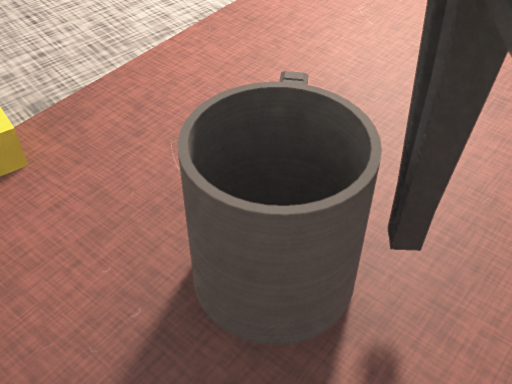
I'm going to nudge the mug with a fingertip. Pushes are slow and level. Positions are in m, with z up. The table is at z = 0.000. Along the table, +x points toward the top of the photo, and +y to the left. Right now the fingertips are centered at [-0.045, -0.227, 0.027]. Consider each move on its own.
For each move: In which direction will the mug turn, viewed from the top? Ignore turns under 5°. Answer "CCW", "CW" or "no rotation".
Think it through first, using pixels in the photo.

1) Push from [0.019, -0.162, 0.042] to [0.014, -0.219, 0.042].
Center of mass: [277, 212]
Path: [244, 111] to [369, 118]
Looking along the push, its line passes 0.053 m left of the center of mass.
Pushing on the left turns it clockwise.
Answer: CW

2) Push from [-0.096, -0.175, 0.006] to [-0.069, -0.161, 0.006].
Center of mass: [277, 212]
Path: [277, 381] to [241, 317]
Looking along the push, its line passes 0.028 m left of the center of mass.
Pushing on the left turns it clockwise.
Answer: CW

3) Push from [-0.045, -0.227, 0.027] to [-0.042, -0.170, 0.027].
Center of mass: [277, 212]
Path: [403, 238] to [263, 233]
Looking along the push, its line passes 0.007 m left of the center of mass.
Pushing on the left turns it clockwise.
Answer: CW

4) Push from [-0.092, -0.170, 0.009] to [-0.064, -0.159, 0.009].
Center of mass: [277, 212]
Path: [263, 366] to [234, 302]
Looking along the push, its line passes 0.026 m left of the center of mass.
Pushing on the left turns it clockwise.
Answer: CW

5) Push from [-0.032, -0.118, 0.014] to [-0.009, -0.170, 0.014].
Center of mass: [277, 212]
Path: [141, 233] to [260, 196]
Looking along the push, its line passes 0.028 m left of the center of mass.
Pushing on the left turns it clockwise.
Answer: CW
